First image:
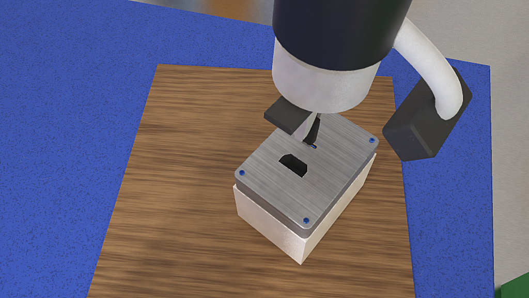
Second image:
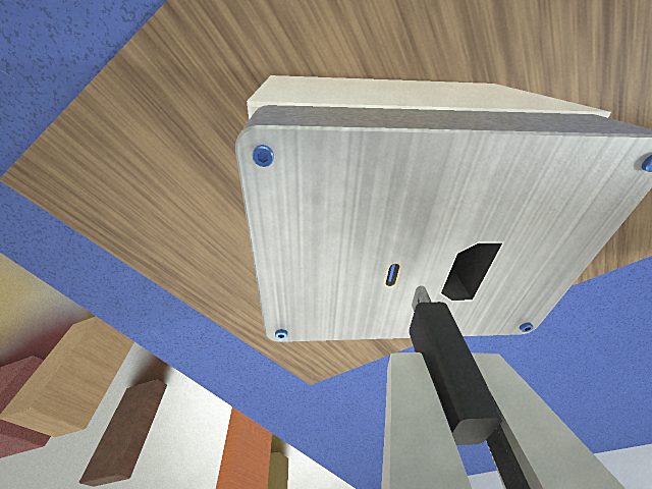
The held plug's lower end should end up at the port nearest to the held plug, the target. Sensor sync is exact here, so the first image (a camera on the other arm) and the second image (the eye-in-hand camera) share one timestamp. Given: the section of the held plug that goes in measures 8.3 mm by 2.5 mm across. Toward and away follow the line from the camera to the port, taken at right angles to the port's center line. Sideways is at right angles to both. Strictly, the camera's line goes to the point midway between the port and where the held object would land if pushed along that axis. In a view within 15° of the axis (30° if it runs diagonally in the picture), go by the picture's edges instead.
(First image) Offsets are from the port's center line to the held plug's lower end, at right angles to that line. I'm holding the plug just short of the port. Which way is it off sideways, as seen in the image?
Left.
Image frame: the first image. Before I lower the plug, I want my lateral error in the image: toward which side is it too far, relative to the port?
The left.
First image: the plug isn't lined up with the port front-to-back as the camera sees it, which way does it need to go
back, away from the camera
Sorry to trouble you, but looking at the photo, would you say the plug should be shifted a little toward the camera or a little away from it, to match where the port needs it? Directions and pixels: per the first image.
away
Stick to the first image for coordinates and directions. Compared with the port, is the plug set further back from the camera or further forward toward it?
Further forward
